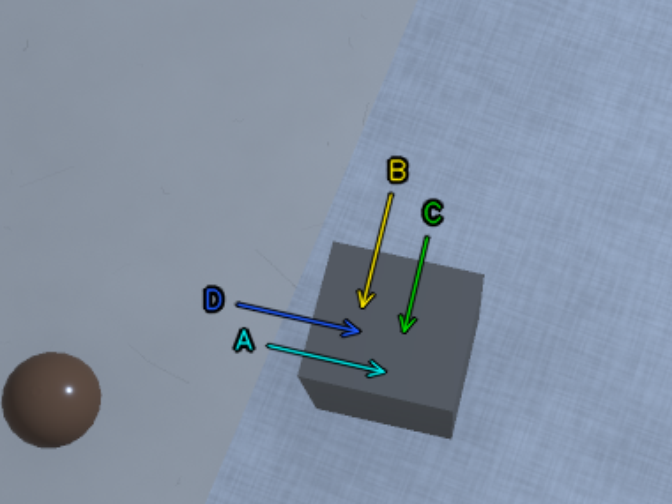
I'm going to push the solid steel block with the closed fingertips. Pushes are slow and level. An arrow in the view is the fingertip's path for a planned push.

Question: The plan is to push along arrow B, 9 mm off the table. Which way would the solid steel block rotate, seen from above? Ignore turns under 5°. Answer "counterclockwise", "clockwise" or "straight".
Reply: counterclockwise
